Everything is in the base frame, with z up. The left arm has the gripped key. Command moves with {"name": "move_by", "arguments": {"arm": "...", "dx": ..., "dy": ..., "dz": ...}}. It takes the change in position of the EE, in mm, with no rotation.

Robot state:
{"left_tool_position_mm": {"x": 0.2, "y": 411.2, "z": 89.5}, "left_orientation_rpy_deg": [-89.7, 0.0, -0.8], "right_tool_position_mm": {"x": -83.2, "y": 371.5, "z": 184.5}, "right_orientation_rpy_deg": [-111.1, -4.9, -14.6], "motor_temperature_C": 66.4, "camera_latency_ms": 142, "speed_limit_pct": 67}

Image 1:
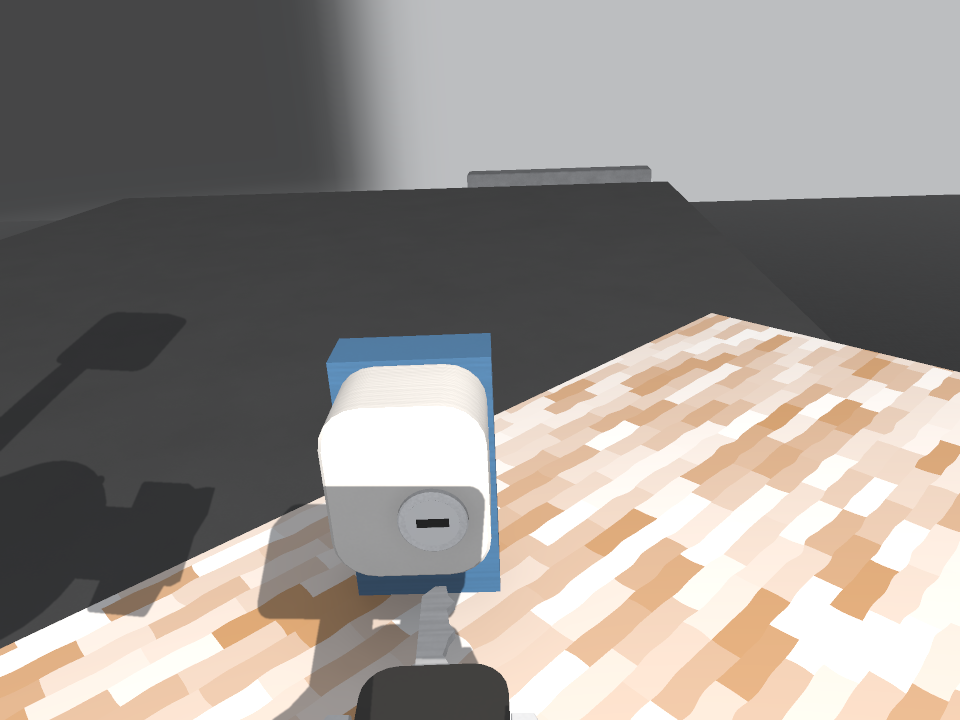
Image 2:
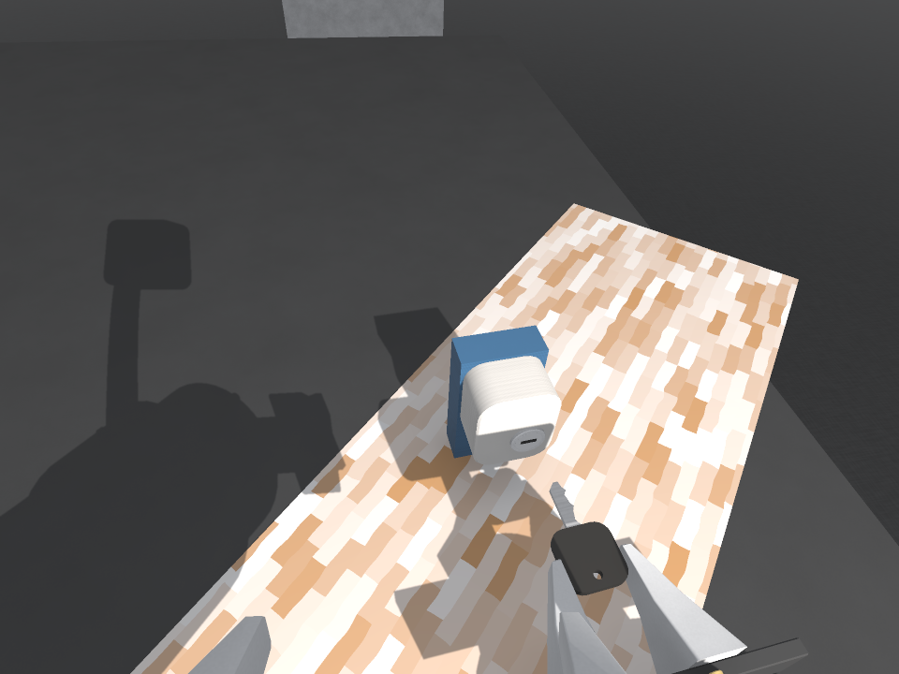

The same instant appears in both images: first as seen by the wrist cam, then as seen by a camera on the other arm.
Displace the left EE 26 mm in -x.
{"name": "move_by", "arguments": {"arm": "left", "dx": -26.0, "dy": 0.0, "dz": 0.0}}

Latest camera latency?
142 ms
